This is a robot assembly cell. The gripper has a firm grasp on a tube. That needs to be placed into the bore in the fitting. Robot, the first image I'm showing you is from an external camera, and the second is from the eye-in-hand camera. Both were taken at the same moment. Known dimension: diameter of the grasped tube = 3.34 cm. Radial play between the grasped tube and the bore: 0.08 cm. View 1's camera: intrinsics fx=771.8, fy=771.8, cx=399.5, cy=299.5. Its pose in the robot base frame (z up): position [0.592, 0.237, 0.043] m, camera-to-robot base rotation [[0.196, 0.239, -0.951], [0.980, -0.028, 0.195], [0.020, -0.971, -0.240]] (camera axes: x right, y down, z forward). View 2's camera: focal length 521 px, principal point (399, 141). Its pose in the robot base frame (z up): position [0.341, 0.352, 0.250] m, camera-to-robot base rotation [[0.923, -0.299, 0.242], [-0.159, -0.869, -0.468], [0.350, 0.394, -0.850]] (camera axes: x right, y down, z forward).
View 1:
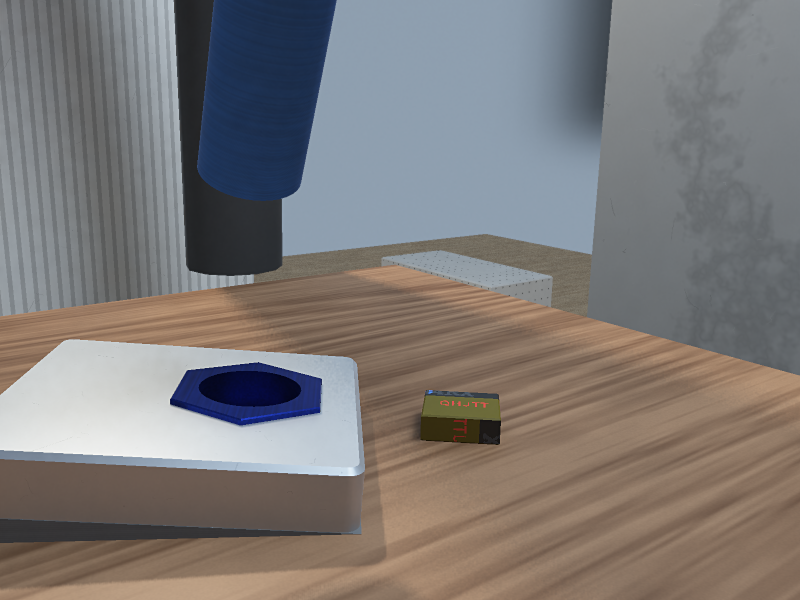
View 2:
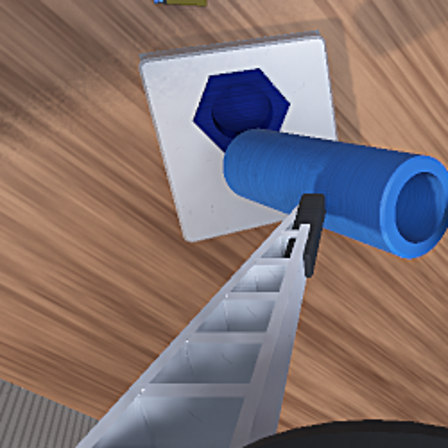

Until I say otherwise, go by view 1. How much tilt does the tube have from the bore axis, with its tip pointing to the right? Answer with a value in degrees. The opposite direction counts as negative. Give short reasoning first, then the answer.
Tip at (250, 172)
50 mm back along its center line: (272, 20)
If it were straight, that would be at (257, 9)
The difference has a component of 15.2 px to the right
At about 3.43 px/mm, that's 15.2 / 3.43 = 4.4 mm
Its tail end leans asin(4.4 / 50) = 5° that way, so its tip points to the left
So: -5
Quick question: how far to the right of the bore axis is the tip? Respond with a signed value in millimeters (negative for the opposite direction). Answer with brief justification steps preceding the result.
Tip at (250, 172), bore at (250, 387)
Gap along the axis ≈ 73.8 mm
Pushed straight in, it lands at (239, 386)
Its miss has a component of 10.8 px to the left
Scale that way ≈ 2.94 px/mm
Offset = 10.8 / 2.94 = 3.7 mm
So: -3.7
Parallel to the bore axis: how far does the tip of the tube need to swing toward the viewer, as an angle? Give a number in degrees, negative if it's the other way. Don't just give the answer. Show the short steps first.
If it were straight, the tube would be seen about 85° from end-on
It's seen about 60° from end-on
Its tail end leans 85 - 60 = 25° toward the viewer, so its tip points away from the viewer
So: 25
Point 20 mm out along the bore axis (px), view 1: (253, 332)
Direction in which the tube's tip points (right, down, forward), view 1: [-0.24, 0.77, 0.59]
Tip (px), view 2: (256, 163)
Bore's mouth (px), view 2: (242, 112)
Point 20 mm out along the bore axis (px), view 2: (245, 122)
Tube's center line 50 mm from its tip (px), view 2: (317, 180)
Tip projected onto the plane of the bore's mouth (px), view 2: (243, 118)
